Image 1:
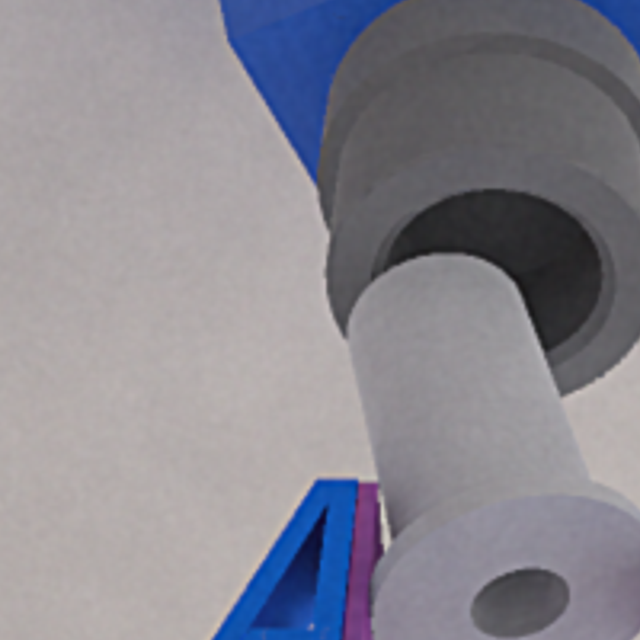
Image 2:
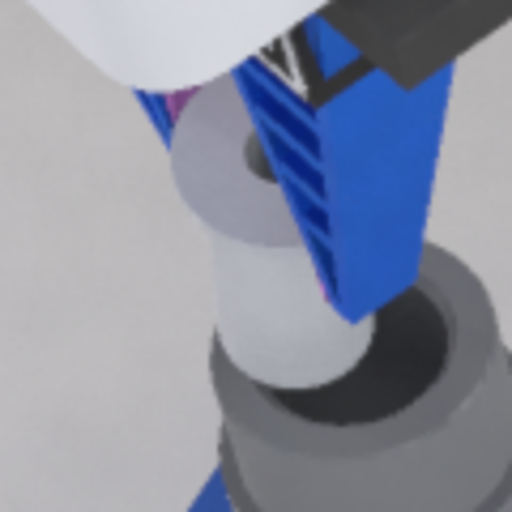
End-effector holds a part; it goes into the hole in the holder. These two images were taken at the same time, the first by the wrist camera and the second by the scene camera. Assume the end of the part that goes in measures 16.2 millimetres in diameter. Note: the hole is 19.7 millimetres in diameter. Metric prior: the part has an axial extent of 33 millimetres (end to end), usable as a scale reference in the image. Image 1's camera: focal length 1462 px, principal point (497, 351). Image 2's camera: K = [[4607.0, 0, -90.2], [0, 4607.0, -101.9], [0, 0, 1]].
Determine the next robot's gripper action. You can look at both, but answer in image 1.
Tilt the part's tail end 12° to the left, pivoting on its tip. Move the part 5 mm to the right and 3 mm nearer to the camera. Then push it straight in.
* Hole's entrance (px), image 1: (493, 288)
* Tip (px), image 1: (436, 327)
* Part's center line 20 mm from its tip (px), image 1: (482, 479)
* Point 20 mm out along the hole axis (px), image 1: (495, 442)
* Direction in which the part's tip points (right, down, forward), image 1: [-0.21, -0.62, 0.76]
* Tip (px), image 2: (295, 319)
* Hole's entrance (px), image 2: (351, 342)
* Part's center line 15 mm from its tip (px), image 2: (289, 245)
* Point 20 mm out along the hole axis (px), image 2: (317, 219)
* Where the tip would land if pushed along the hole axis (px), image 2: (298, 330)
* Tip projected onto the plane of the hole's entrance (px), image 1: (437, 315)
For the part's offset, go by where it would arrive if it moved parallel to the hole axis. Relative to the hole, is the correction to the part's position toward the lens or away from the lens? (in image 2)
Toward the lens
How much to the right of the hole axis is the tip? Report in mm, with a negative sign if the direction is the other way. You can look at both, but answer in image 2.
-5
